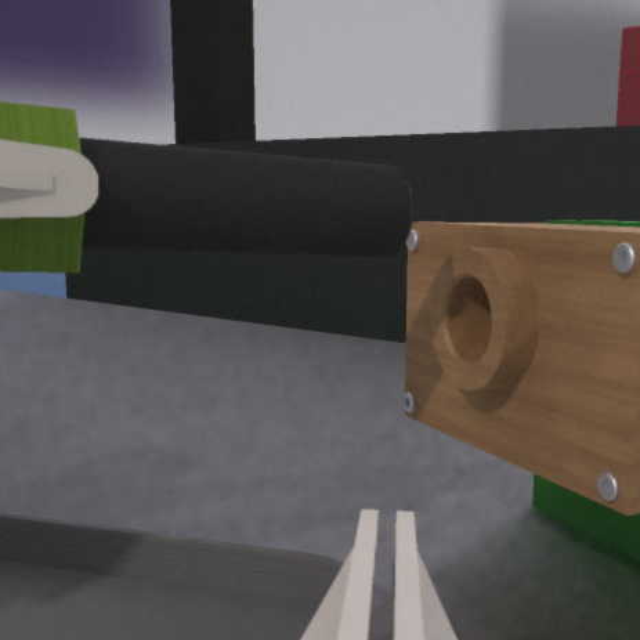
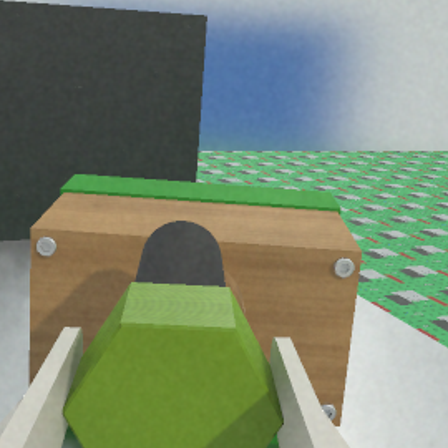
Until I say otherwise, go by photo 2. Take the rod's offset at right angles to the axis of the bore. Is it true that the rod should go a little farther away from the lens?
Yes
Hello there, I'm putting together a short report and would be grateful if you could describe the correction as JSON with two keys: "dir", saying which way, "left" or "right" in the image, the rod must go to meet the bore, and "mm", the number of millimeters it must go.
{"dir": "right", "mm": 3.9}
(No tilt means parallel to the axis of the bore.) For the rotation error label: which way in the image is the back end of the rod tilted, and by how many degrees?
Right, 2°
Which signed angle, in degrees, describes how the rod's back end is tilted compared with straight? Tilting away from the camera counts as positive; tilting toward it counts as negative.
-2°
